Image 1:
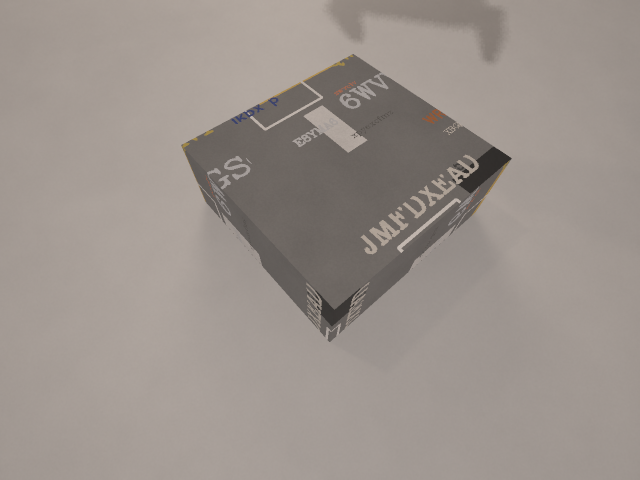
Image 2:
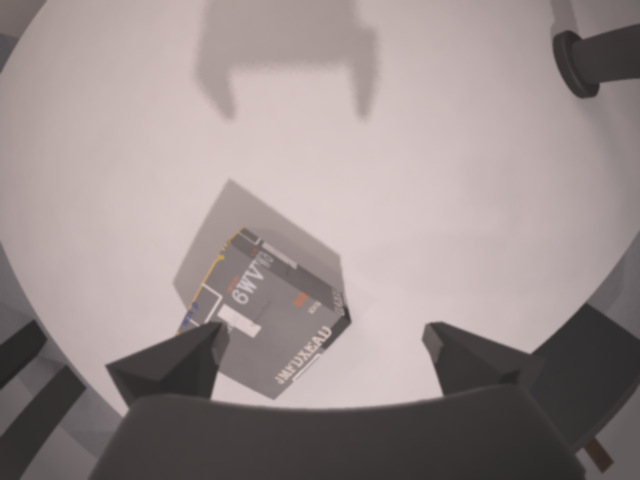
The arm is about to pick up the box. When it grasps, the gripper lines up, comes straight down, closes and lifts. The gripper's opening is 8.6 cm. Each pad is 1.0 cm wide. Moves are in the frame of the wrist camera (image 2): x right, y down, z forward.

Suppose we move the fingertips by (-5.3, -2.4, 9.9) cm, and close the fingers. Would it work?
No.

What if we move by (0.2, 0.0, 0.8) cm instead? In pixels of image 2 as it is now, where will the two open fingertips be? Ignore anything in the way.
(238, 326) and (421, 326)

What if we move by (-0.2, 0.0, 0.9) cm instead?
(231, 325) and (412, 325)

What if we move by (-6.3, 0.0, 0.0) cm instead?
(122, 317) and (281, 335)

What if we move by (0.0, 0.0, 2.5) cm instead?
(244, 315) and (405, 316)
